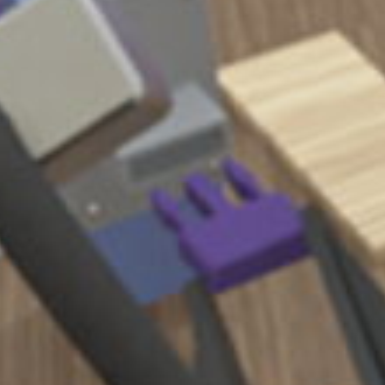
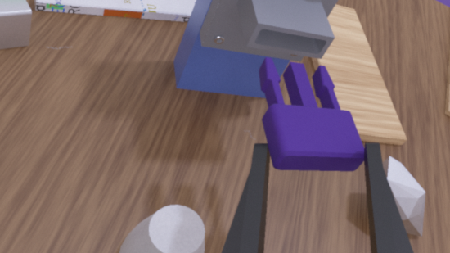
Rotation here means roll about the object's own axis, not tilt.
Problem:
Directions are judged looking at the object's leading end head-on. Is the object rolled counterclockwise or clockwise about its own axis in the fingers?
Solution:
counterclockwise
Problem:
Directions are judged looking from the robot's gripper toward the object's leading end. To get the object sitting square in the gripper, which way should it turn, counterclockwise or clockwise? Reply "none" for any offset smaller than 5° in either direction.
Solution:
counterclockwise
